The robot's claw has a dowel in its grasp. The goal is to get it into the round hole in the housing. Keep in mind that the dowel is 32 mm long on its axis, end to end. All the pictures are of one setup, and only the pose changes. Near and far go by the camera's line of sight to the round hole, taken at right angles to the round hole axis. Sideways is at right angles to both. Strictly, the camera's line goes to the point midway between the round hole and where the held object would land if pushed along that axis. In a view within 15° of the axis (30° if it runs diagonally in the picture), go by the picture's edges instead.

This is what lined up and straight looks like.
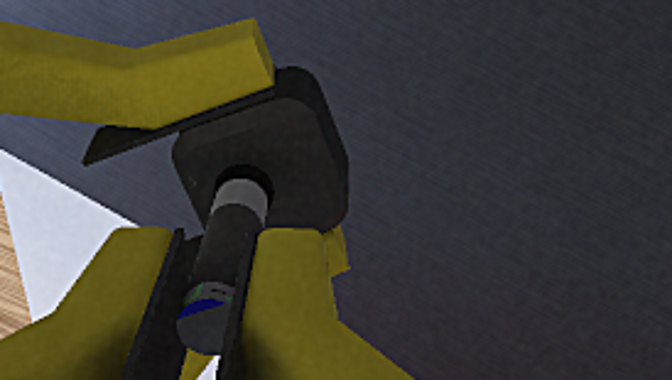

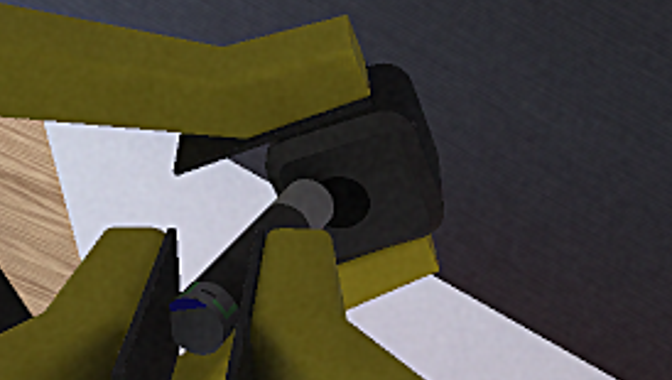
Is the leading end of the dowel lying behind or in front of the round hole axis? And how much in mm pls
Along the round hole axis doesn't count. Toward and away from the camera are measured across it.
In front, 0.4 mm
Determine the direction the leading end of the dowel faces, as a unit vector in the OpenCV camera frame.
[0.33, -0.42, 0.84]

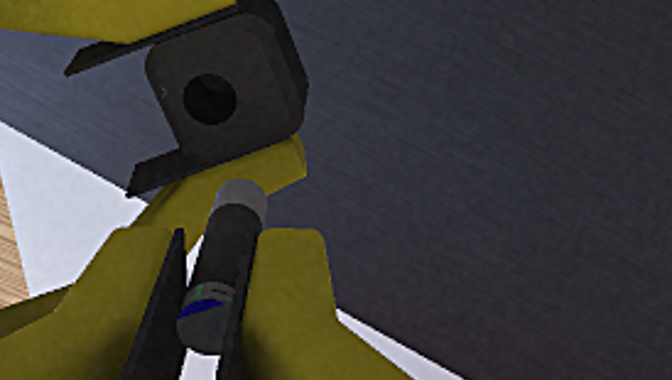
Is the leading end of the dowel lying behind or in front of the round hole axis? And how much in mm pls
Behind, 3.6 mm
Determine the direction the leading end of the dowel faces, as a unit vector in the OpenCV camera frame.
[-0.01, -0.43, 0.90]

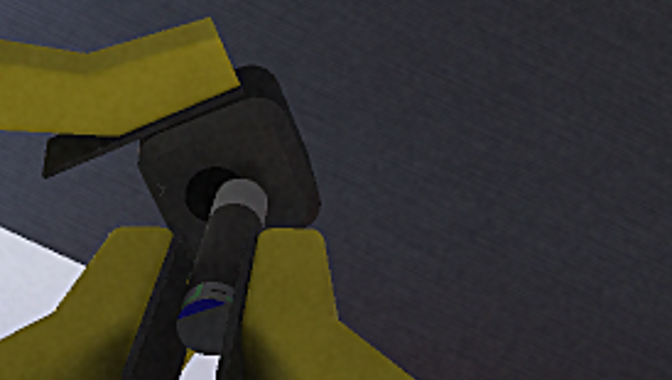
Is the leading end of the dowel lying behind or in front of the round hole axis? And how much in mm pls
Behind, 1.0 mm
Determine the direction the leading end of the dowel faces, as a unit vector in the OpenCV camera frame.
[-0.01, -0.43, 0.90]

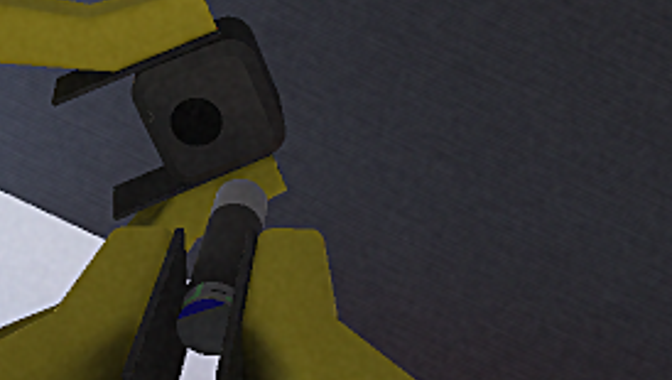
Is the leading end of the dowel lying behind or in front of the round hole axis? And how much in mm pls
Behind, 0.5 mm
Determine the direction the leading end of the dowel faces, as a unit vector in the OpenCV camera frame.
[-0.01, -0.43, 0.90]

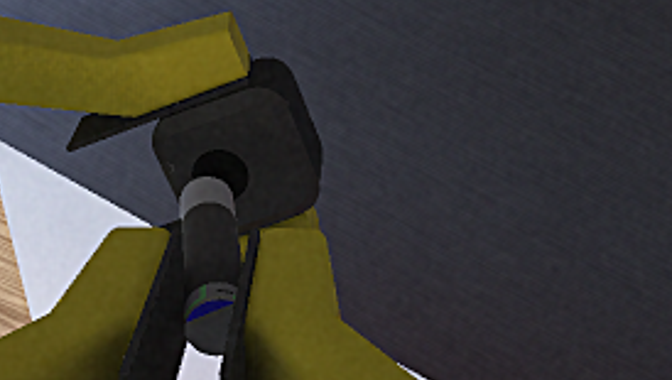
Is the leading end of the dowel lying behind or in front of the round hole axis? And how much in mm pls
In front, 1.5 mm
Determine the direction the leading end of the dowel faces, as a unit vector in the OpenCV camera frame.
[-0.18, -0.44, 0.88]

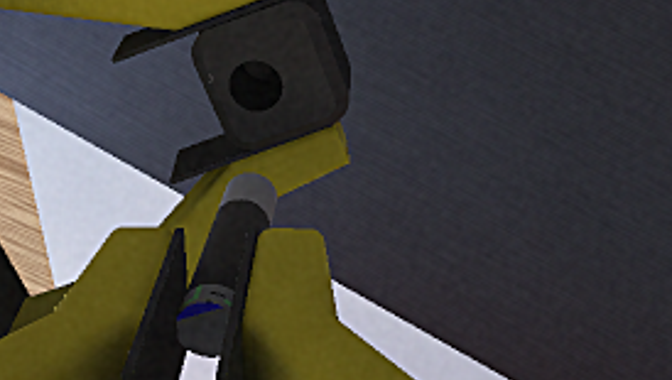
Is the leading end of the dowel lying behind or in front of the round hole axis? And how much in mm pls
Behind, 5.8 mm
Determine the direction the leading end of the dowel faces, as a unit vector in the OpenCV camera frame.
[0.04, -0.46, 0.89]

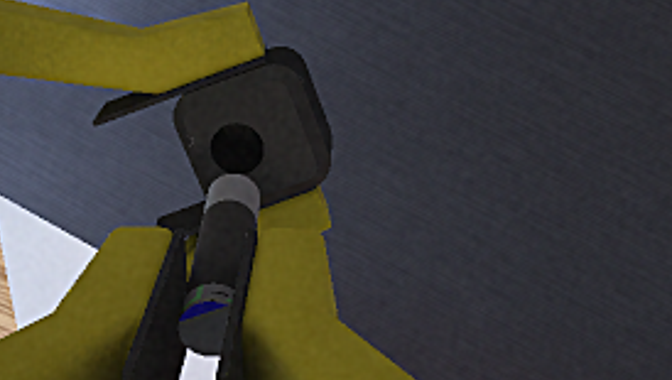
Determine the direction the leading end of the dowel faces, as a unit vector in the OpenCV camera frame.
[-0.04, -0.45, 0.89]
